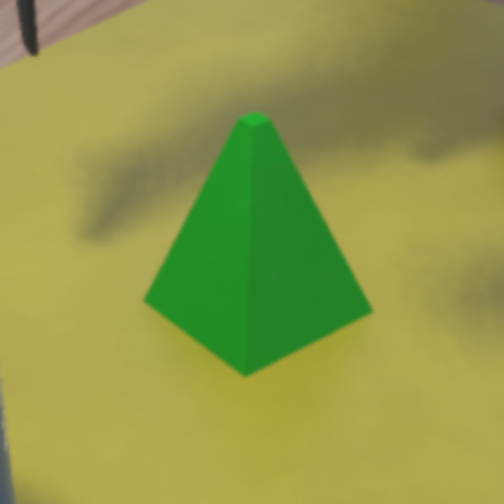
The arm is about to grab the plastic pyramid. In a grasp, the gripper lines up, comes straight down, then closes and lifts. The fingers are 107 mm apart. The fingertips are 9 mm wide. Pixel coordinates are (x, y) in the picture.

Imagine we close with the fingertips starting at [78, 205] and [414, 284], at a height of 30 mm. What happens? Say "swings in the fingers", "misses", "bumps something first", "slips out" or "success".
slips out
